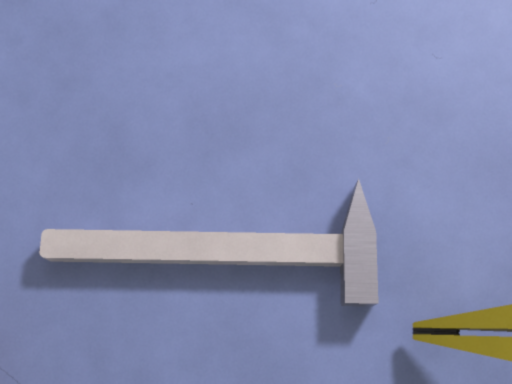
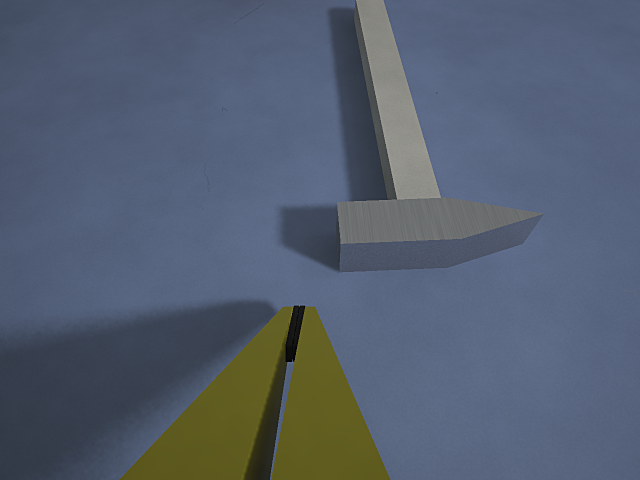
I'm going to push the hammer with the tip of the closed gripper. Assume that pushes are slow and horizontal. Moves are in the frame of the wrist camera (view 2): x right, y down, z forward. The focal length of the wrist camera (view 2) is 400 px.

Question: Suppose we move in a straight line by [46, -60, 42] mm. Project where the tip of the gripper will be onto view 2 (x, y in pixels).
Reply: [403, 168]

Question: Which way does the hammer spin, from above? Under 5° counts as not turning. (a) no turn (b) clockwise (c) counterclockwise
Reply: b

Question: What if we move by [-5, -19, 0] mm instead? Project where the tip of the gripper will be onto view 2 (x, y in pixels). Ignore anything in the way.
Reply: [284, 259]
